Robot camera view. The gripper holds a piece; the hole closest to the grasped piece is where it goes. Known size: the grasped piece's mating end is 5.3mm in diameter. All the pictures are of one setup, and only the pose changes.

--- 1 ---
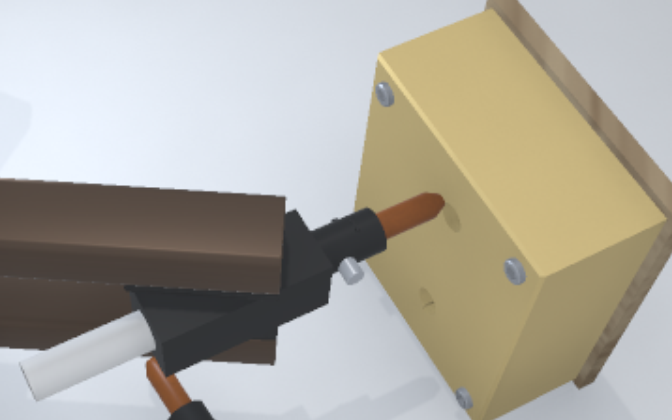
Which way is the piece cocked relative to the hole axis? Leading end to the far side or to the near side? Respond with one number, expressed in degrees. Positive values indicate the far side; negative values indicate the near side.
0

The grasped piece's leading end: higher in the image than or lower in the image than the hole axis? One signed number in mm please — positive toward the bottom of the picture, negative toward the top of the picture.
-3.8
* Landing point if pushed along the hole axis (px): [443, 199]
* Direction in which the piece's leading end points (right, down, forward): [0.88, -0.39, 0.26]
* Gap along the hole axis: 0.6 mm

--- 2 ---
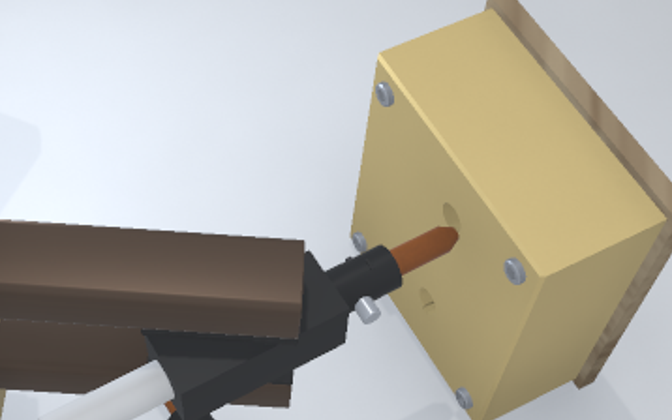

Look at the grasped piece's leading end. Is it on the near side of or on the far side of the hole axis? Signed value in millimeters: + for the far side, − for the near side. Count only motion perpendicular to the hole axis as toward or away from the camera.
-1.6

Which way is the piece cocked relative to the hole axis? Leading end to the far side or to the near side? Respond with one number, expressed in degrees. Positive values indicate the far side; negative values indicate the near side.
0

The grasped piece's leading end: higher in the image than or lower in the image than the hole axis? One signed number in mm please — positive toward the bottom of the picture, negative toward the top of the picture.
2.9
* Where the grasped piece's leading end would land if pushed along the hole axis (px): [461, 230]
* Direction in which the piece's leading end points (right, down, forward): [0.87, -0.43, 0.26]
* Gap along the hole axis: 1.4 mm

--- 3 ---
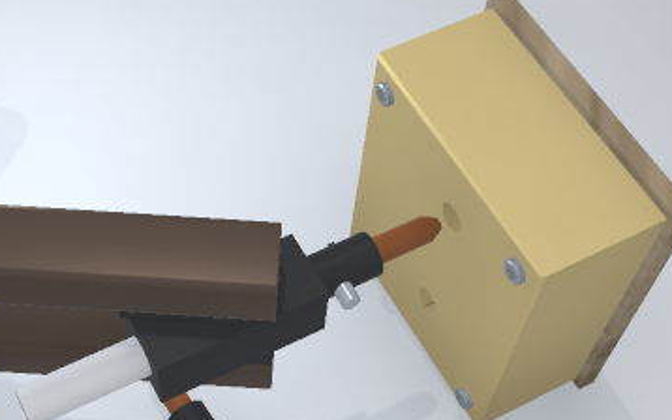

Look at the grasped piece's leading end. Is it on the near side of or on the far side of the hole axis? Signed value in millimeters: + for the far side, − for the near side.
0.0

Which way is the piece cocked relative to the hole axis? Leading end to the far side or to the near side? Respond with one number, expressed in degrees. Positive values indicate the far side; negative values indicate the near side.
0

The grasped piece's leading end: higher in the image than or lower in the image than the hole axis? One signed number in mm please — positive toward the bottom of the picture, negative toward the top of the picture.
0.0
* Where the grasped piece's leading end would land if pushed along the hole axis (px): [451, 217]
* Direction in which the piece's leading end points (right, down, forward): [0.88, -0.39, 0.26]
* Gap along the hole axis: 3.1 mm

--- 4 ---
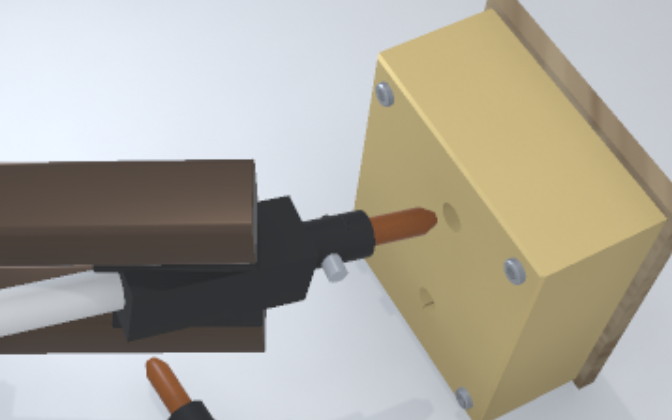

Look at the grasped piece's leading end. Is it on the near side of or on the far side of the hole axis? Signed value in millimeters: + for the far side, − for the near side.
-2.8

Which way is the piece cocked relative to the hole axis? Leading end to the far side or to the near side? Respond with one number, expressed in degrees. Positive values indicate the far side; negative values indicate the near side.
5

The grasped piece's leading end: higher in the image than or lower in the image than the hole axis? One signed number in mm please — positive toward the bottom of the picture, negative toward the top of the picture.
-1.3
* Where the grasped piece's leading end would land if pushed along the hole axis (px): [454, 208]
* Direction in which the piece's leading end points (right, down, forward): [0.91, -0.21, 0.35]
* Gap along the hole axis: 4.6 mm

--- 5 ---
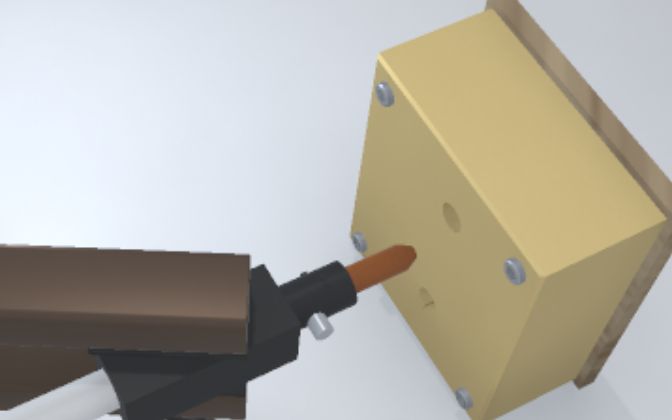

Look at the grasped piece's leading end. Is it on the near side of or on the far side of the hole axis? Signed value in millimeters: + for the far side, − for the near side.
-1.3

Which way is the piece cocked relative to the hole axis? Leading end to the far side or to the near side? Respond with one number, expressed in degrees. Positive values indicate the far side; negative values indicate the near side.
0

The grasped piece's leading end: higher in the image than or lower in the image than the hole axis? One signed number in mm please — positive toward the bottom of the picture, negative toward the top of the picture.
2.9
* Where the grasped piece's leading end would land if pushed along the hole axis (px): [460, 230]
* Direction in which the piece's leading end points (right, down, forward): [0.88, -0.39, 0.26]
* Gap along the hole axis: 10.4 mm

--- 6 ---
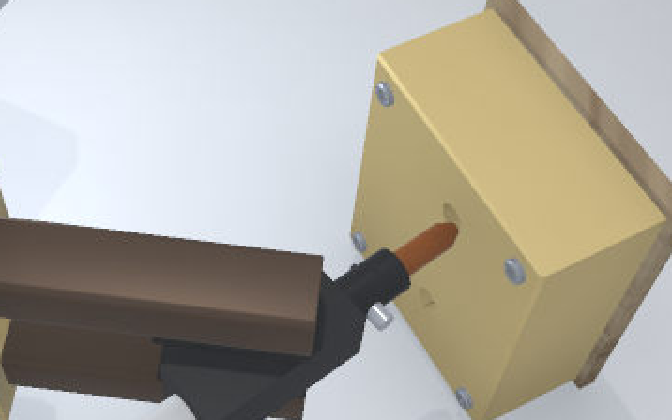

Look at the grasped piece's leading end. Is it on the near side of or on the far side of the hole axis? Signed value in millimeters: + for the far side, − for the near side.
-4.0

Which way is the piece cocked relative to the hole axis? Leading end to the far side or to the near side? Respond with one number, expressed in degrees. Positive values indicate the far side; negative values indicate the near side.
4

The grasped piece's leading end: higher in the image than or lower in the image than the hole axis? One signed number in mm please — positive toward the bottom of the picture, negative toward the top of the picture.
2.0
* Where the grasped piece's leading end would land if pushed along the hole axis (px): [464, 223]
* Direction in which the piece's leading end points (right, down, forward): [0.79, -0.53, 0.33]
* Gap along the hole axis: 2.3 mm

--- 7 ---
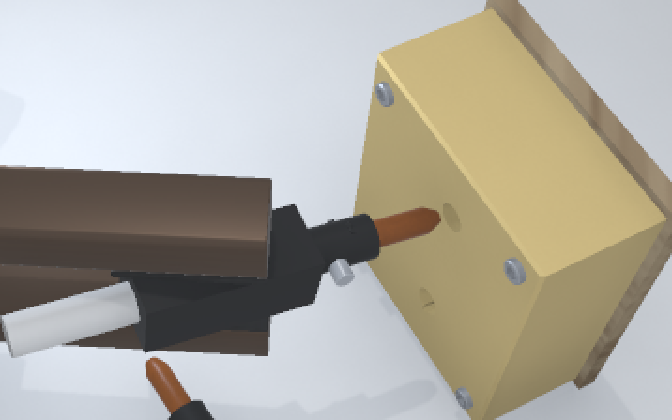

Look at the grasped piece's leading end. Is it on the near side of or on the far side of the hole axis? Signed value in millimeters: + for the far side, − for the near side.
2.2

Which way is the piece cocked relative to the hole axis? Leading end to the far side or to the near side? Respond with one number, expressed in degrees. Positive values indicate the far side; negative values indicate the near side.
3

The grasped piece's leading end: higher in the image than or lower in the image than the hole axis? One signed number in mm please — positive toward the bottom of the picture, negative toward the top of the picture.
-1.2
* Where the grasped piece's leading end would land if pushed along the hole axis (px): [444, 213]
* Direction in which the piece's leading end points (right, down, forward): [0.91, -0.26, 0.31]
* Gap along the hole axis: 1.6 mm
